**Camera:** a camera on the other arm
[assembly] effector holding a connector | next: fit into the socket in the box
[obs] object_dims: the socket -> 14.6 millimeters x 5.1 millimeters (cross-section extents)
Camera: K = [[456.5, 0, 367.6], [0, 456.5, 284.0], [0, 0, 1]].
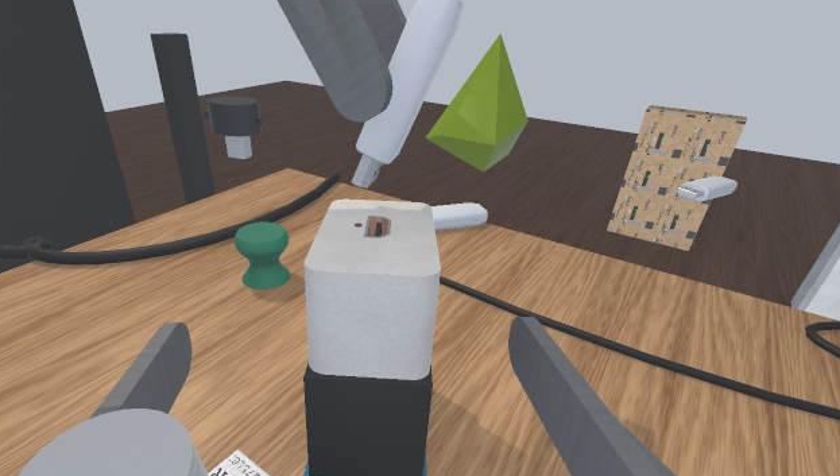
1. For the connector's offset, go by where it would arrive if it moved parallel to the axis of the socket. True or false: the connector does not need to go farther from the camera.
True
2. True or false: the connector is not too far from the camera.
False
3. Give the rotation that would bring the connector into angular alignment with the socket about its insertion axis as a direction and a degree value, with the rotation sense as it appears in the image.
anticlockwise 10.0 deg
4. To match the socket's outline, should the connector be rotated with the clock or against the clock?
against
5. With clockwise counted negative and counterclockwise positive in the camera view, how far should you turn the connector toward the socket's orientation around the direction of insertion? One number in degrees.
+10.0°
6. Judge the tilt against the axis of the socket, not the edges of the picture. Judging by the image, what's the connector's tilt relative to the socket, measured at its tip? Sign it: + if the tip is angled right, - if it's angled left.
-22.1°
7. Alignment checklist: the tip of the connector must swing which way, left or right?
right
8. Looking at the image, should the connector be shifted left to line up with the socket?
No
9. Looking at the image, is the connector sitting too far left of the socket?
Yes
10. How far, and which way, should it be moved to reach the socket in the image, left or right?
4 mm right
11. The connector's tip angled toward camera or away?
away
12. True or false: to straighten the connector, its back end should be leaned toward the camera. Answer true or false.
false
